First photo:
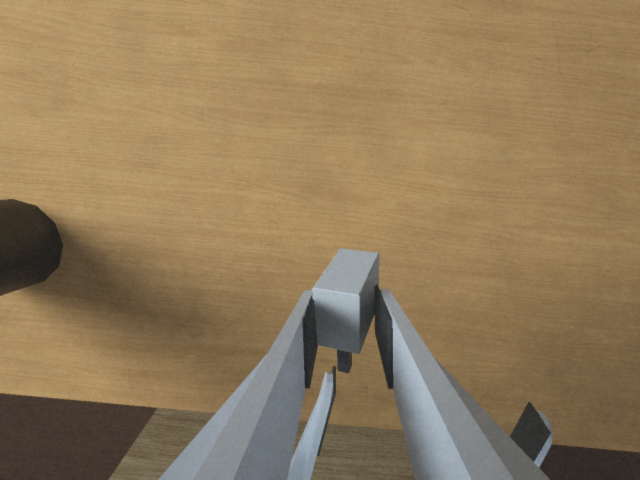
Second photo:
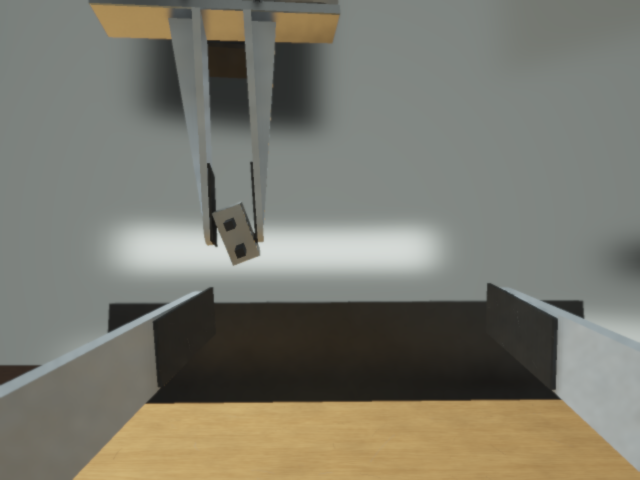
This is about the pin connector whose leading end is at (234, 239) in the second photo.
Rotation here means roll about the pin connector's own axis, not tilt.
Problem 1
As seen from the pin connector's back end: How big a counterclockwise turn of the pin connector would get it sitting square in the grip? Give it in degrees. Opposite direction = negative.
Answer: 17

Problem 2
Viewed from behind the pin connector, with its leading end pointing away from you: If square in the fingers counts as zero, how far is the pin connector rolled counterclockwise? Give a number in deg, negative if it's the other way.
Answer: -17
